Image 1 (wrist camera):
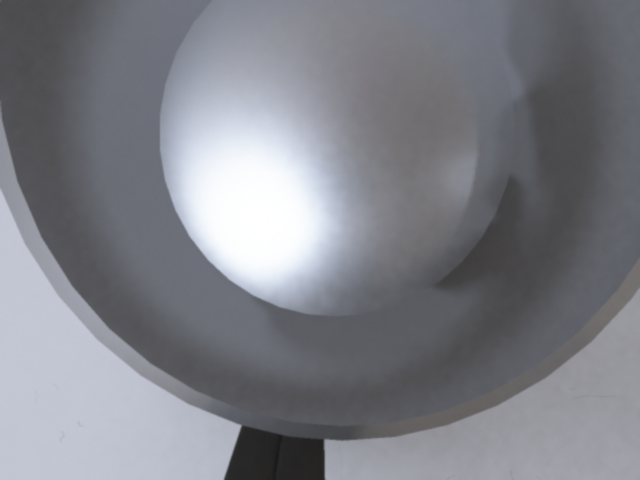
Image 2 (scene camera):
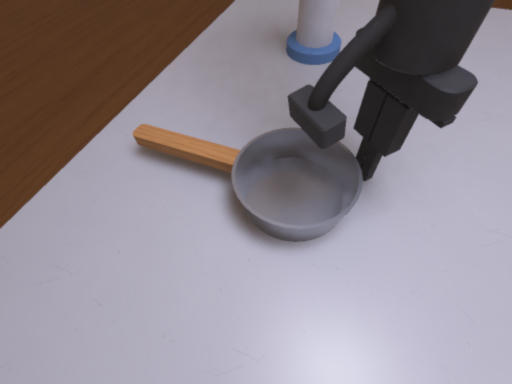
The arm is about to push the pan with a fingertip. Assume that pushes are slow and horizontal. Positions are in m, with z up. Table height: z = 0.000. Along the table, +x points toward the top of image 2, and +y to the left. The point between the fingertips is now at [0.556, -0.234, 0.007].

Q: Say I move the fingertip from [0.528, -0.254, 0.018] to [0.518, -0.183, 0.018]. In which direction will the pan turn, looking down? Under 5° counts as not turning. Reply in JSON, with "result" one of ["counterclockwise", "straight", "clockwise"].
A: {"result": "clockwise"}
